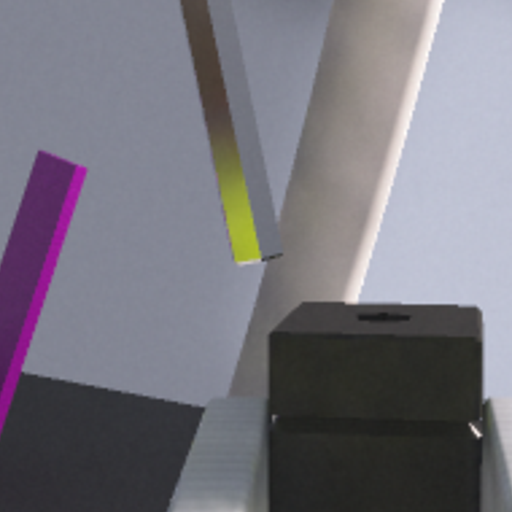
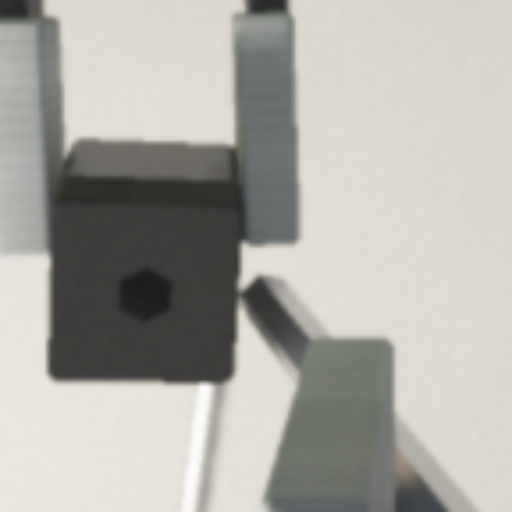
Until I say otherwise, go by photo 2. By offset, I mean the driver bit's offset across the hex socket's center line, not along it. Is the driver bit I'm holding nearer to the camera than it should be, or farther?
It's nearer than it should be.
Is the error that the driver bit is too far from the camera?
No
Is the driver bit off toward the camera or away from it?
toward
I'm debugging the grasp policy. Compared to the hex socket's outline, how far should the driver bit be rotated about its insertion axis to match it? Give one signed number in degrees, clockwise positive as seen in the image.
17°
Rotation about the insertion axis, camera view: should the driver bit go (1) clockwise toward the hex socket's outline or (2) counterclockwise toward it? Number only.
1
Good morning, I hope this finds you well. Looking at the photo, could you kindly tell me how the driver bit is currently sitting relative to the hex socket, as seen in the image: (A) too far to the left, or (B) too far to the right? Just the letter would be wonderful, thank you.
B
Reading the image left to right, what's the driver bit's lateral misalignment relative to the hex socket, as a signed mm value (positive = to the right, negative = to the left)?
+10.6 mm
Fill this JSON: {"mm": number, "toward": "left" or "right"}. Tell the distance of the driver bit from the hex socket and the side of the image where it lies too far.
{"mm": 10.6, "toward": "right"}
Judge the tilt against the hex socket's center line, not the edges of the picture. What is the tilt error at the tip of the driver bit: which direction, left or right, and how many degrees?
Left, 12°
